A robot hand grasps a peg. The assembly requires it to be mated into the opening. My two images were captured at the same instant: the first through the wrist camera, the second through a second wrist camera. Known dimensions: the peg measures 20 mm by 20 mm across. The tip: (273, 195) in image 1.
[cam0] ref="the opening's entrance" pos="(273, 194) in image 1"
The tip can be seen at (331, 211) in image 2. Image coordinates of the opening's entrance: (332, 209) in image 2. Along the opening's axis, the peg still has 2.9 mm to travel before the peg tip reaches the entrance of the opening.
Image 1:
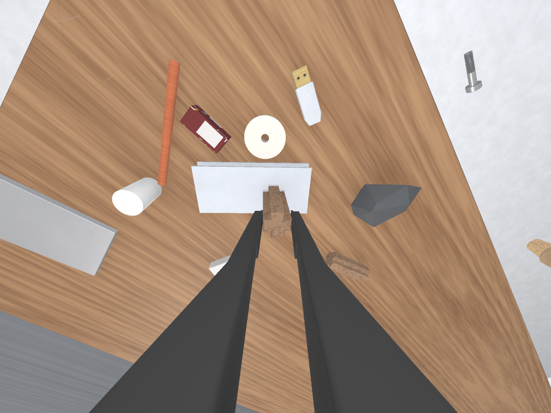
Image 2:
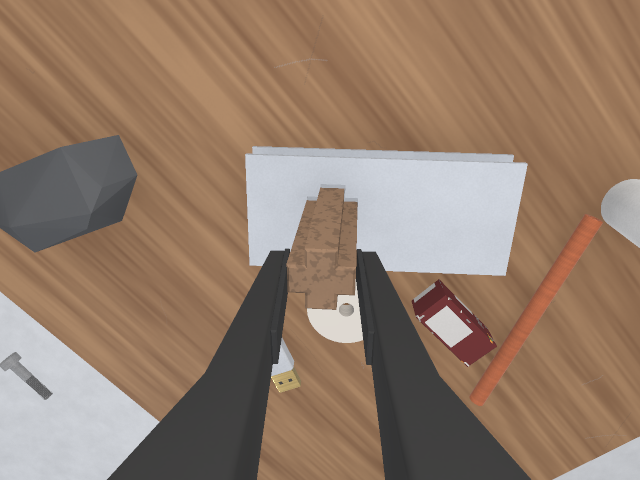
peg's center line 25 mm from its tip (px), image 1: (275, 207)
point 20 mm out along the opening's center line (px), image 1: (273, 203)
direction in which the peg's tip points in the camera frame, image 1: [-0.06, -0.43, 0.90]
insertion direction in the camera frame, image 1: [-0.02, -0.47, 0.88]
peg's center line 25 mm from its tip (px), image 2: (327, 237)
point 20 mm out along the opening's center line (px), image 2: (330, 226)
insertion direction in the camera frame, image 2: [0.04, -0.38, 0.92]
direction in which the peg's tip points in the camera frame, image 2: [0.08, -0.42, 0.90]
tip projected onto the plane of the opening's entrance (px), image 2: (332, 209)
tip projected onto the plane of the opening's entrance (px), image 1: (273, 194)
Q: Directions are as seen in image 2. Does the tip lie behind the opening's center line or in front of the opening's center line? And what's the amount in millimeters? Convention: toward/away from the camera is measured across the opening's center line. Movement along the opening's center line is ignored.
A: 0 mm
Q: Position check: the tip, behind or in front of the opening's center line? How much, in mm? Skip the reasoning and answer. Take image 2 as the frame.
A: 0 mm
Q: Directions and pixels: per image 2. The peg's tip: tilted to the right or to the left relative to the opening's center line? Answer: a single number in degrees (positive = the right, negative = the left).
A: 2.0
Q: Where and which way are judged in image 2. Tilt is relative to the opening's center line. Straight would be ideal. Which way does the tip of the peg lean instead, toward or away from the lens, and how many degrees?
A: Toward the lens, 2.5°
